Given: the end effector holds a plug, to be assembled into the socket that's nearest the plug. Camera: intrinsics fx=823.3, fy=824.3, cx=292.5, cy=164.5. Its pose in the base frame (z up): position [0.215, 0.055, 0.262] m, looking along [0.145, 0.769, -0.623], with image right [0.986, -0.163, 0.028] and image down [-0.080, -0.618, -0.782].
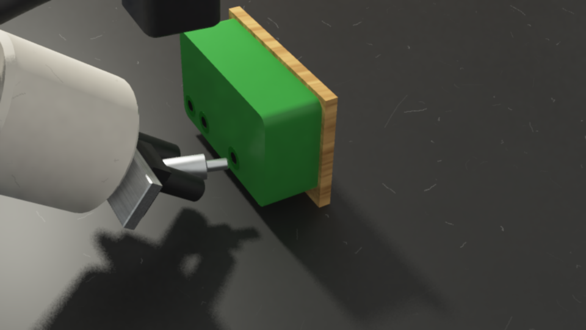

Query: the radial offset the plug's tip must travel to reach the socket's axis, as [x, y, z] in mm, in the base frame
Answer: [-2.9, 7.6, -5.0]
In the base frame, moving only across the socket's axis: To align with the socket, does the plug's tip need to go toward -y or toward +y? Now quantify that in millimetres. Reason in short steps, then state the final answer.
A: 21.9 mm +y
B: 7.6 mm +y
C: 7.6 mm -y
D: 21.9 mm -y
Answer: Move toward the bottom of the picture ≈ -1.6 mm, along [0.23, -0.62, -0.75]
Move further from the camera ≈ 9.5 mm, along [-0.26, 0.70, -0.66]
y: -1.6 × -0.62 + 9.5 × 0.7 = 7.6 mm
Answer: B
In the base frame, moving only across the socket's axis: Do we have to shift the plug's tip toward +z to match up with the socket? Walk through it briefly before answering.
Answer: Move toward the bottom of the picture ≈ -1.6 mm, along [0.23, -0.62, -0.75]
Move further from the camera ≈ 9.5 mm, along [-0.26, 0.70, -0.66]
z: -1.6 × -0.75 + 9.5 × -0.66 = -5.1 mm
Answer: no
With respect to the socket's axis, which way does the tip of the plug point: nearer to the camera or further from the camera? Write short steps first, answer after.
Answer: If it were straight, the plug would be seen about 70° from end-on
It's seen about 83° from end-on
Its back end leans 83 - 70 = 13° further from the camera, so its tip points nearer to the camera
Answer: nearer
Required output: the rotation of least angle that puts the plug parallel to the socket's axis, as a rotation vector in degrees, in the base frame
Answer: [0, 0, 16]
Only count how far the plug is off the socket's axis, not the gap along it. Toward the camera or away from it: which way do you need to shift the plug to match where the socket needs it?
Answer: Away
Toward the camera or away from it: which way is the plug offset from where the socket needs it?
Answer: Toward
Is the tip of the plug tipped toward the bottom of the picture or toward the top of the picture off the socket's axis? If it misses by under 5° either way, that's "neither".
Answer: down
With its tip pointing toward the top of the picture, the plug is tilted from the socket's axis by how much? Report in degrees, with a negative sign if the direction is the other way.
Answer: -10
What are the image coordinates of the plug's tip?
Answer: [228, 163]
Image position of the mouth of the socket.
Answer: [233, 158]
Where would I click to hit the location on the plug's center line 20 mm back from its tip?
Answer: [185, 169]
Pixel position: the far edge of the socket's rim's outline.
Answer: [231, 158]
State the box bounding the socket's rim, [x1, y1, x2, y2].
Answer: [230, 151, 236, 164]
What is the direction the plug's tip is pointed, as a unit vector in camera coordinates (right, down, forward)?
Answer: [0.97, -0.14, 0.20]
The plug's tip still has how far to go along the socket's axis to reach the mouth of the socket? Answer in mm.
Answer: 6.8 mm
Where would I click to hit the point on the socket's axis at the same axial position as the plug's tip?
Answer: [220, 162]
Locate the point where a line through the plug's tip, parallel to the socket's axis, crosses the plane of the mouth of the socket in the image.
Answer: [241, 159]
